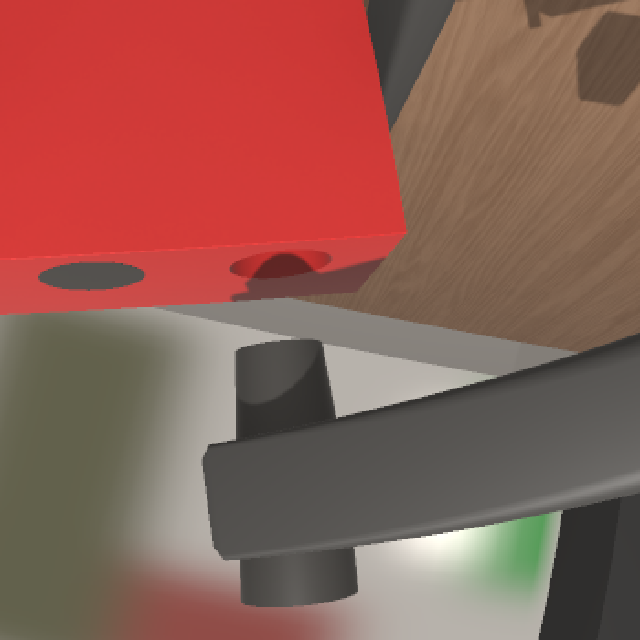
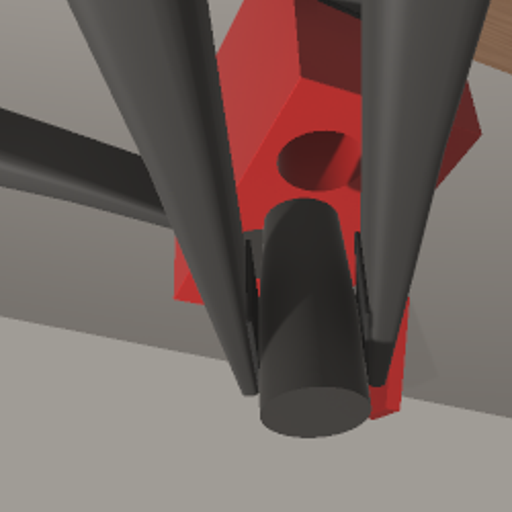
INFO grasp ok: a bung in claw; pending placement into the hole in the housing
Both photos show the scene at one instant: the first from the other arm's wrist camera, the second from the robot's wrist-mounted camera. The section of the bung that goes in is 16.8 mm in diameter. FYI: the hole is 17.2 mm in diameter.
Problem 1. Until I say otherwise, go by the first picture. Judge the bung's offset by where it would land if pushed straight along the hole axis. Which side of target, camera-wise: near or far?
Near.
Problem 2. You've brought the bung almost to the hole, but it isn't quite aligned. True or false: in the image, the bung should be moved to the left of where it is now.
False
